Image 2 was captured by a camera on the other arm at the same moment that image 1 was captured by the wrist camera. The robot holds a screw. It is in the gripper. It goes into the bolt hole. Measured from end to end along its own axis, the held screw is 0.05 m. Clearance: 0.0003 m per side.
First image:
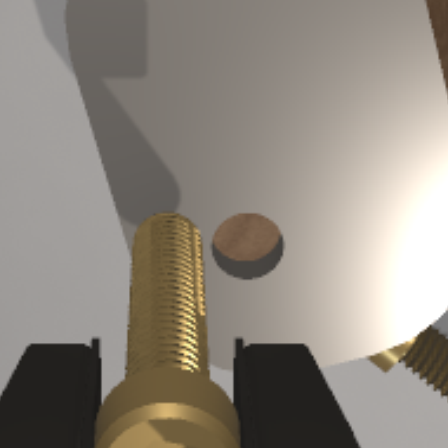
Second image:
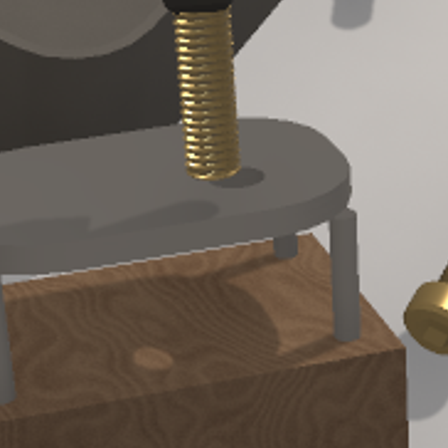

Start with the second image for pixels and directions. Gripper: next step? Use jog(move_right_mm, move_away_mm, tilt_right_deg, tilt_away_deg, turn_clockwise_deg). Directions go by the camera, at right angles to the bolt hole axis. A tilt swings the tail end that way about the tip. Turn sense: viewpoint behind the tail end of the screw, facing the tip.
jog(4.0, 11.5, 0, 0, 0)
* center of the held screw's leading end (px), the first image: (167, 243)
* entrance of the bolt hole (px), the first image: (247, 246)
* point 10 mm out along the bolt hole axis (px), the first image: (252, 281)
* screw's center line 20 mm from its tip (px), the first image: (167, 319)
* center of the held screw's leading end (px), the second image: (213, 170)
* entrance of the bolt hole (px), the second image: (236, 177)
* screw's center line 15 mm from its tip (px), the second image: (207, 89)
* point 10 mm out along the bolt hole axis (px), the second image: (232, 126)
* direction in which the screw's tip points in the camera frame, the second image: [0.08, 0.94, 0.34]
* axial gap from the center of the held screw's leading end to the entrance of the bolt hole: 6.1 mm
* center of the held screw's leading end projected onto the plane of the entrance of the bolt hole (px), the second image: (215, 203)
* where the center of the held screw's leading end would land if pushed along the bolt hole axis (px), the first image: (167, 222)

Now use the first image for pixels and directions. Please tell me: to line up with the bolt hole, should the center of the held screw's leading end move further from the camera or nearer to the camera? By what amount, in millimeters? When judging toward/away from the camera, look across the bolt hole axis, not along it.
further, 4.5 mm

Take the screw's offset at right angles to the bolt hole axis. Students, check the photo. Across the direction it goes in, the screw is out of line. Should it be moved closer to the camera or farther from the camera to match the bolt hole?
Farther

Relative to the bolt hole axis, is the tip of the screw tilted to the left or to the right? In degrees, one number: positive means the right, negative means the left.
0
